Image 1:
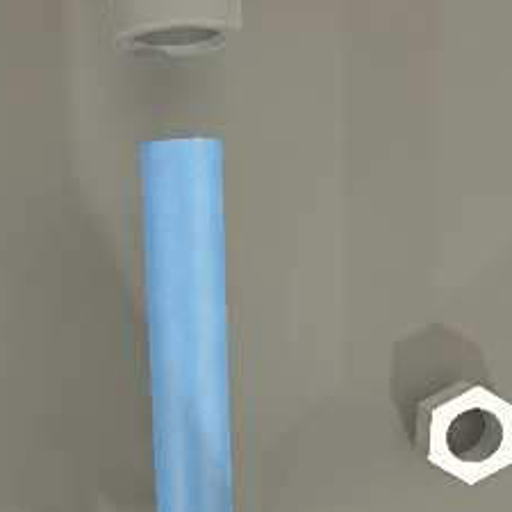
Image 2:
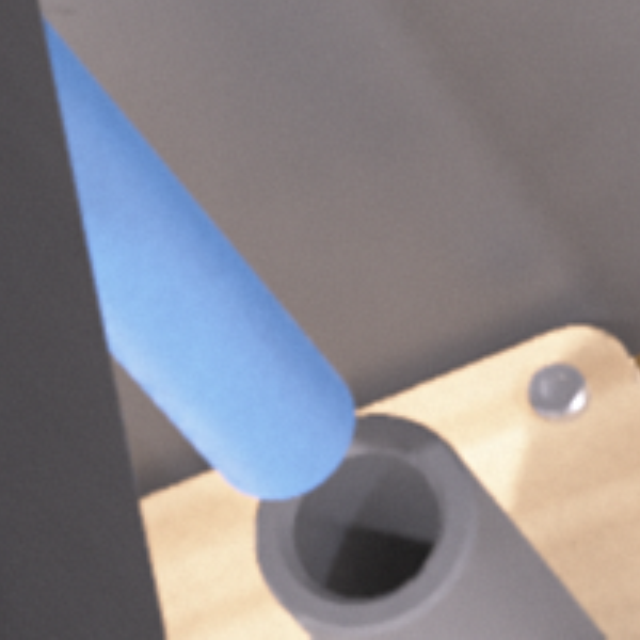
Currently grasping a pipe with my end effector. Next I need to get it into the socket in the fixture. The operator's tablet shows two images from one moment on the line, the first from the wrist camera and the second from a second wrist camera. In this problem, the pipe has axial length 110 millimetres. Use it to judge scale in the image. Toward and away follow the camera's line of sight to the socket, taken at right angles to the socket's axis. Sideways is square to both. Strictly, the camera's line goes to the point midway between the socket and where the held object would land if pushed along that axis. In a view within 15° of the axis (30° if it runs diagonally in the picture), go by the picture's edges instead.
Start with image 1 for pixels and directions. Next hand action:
It's lined up and straight, so push it straight in.

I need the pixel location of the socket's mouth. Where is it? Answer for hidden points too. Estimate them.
x=176, y=41

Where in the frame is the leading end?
x=180, y=144

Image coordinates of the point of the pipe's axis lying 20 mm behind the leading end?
x=187, y=323

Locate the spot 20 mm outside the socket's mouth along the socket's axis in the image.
x=183, y=228

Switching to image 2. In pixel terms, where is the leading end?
x=281, y=426

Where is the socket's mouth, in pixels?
x=360, y=518

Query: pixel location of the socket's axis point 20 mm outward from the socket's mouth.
x=209, y=342

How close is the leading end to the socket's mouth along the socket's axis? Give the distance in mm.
11 mm

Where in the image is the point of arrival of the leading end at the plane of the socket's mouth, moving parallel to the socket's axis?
x=360, y=519

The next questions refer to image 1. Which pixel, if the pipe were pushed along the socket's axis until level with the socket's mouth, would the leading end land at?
x=176, y=41
